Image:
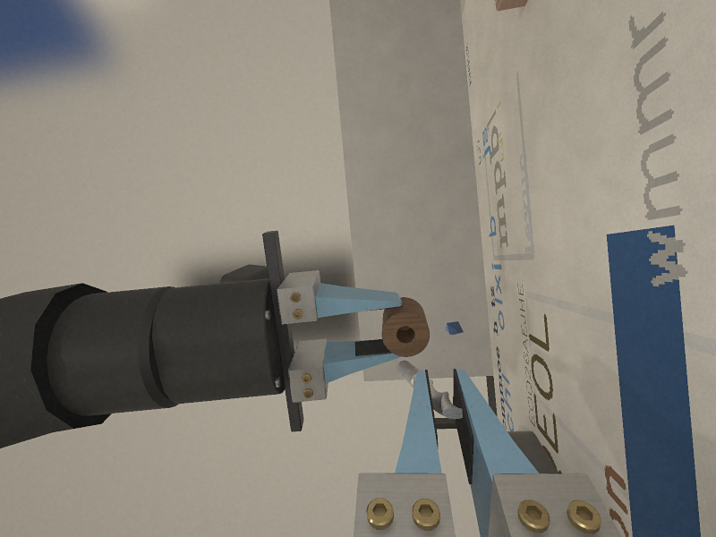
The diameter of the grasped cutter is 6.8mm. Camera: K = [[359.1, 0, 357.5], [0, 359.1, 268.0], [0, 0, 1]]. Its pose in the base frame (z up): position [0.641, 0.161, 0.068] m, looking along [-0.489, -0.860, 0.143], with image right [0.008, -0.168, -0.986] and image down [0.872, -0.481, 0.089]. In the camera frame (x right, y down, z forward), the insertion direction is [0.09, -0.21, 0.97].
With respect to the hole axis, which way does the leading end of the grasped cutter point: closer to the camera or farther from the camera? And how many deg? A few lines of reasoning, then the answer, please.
Leading end at (404,367)
50 mm back along its center line: (435,396)
If it were straight, that would be at (409,441)
The difference has a component of 38.4 px closer to the camera
At about 2.77 px/mm, that's 38.4 / 2.77 = 13.9 mm
Its rear end leans asin(13.9 / 50) = 16° that way, so its leading end points farther from the camera
So: 16° farther

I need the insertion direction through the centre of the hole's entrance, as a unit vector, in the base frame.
[-0.66, -0.75, 0.03]

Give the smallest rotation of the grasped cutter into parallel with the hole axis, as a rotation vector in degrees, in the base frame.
[8, -8, -16]

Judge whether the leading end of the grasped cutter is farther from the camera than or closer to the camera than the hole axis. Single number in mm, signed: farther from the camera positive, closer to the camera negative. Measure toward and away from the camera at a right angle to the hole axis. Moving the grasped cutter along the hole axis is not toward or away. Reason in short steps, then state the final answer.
Leading end at (404,367), hole at (405,335)
Gap along the axis ≈ 9.8 mm
Pushed straight in, it lands at (403,358)
Its miss has a component of 22.6 px farther from the camera
Scale that way ≈ 1.94 px/mm
Offset = 22.6 / 1.94 = 11.6 mm
So: +11.6

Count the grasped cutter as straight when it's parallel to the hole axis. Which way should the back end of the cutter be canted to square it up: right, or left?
It should be canted left.

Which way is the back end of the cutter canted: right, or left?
It's canted right.

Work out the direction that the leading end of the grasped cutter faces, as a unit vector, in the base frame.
[-0.41, -0.89, 0.22]

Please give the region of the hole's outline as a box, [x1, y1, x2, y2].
[396, 326, 414, 343]

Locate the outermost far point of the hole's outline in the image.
(406,343)

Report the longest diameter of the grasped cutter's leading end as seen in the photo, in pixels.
12

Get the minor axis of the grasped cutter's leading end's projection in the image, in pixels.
12

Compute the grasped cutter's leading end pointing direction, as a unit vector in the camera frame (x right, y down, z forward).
[-0.08, 0.09, 0.99]
